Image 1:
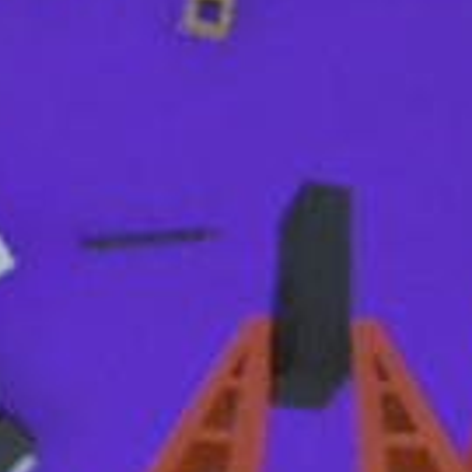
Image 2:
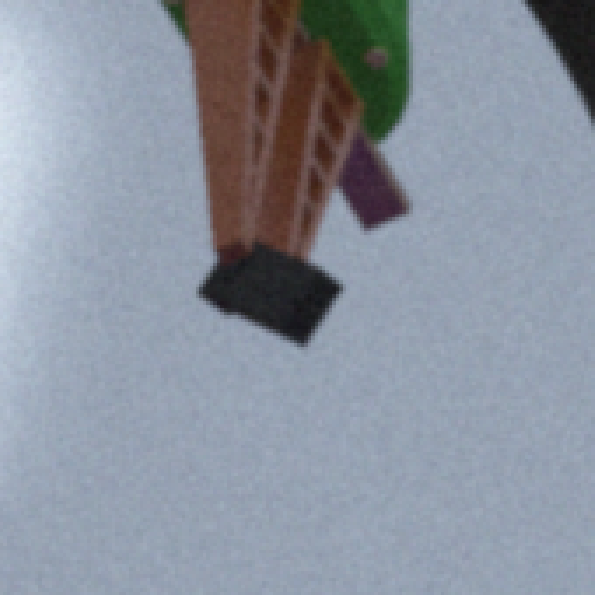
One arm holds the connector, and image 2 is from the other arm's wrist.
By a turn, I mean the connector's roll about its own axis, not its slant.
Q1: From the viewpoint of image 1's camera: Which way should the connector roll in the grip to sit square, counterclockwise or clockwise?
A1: Counterclockwise
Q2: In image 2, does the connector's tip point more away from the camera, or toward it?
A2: Toward
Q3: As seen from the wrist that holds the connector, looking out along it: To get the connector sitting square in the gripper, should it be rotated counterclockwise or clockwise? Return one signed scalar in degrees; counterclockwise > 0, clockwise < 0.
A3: 18
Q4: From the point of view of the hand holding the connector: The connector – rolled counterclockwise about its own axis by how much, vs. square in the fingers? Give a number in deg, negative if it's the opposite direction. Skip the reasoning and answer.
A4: -18
